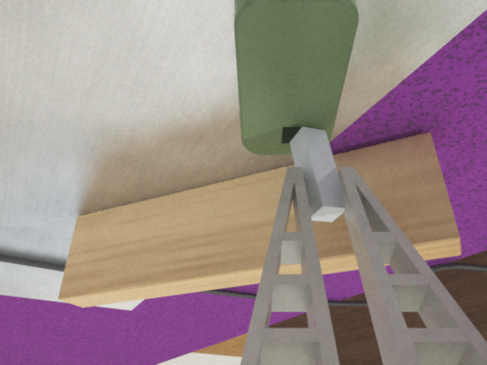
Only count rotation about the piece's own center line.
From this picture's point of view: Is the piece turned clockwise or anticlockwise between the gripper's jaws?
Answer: Clockwise

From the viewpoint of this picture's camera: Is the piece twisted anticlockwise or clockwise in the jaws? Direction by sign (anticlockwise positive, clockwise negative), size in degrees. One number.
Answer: -23

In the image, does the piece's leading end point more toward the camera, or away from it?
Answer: Away
